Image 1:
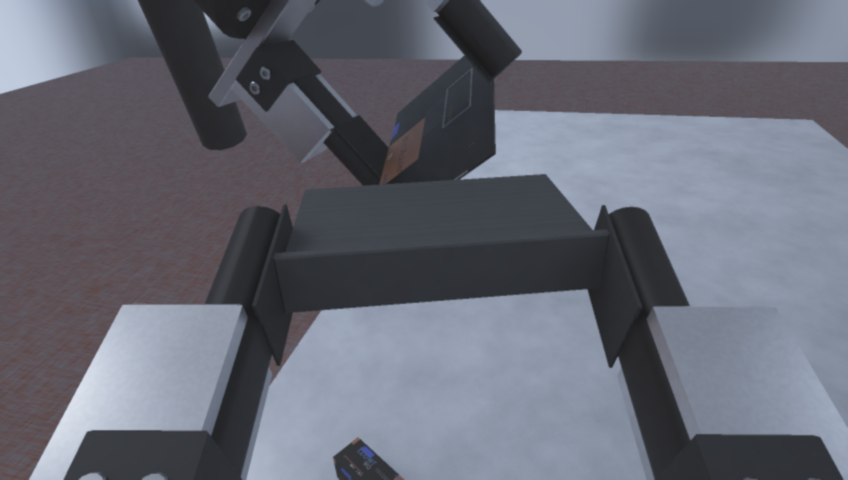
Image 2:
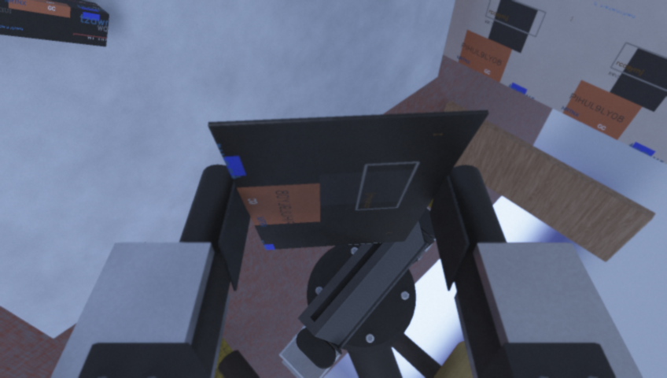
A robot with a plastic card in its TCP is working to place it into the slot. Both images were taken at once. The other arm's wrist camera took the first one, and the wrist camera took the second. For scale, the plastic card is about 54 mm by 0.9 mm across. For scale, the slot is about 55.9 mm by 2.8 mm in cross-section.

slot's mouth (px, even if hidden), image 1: (427, 199)
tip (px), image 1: (423, 203)
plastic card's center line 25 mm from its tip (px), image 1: (430, 156)
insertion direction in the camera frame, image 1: [0.09, 0.47, -0.88]
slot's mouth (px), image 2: (358, 266)
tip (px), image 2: (335, 244)
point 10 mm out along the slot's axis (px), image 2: (352, 259)
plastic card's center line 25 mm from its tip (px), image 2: (338, 223)
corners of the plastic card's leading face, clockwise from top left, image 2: (269, 247), (400, 239), (401, 241), (269, 249)
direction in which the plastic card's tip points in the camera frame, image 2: [-0.03, 0.41, 0.91]
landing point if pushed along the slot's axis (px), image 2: (345, 255)
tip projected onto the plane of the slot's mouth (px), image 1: (428, 224)
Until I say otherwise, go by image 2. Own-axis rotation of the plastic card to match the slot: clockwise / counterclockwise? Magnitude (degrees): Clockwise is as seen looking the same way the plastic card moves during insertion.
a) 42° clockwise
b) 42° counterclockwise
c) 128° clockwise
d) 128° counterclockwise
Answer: b
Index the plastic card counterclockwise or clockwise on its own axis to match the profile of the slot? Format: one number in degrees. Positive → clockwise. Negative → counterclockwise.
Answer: -42
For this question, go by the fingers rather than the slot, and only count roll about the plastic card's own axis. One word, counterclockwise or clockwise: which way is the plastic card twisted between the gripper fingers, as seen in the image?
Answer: counterclockwise
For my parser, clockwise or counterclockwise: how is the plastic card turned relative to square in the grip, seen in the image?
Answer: counterclockwise
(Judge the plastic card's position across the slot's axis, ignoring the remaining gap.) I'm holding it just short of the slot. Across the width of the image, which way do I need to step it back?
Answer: To the right.
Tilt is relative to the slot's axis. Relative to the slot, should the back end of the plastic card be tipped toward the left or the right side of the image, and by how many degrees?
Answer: Toward the left side, 18 degrees
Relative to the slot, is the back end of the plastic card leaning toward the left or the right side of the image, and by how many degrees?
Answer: Toward the right side, 18 degrees
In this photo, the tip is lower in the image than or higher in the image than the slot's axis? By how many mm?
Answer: 5.2 mm higher
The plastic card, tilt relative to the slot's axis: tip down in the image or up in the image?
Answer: up
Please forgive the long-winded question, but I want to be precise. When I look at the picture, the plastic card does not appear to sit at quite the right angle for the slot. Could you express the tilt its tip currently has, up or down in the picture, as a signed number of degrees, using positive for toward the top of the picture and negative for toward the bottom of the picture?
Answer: +3°
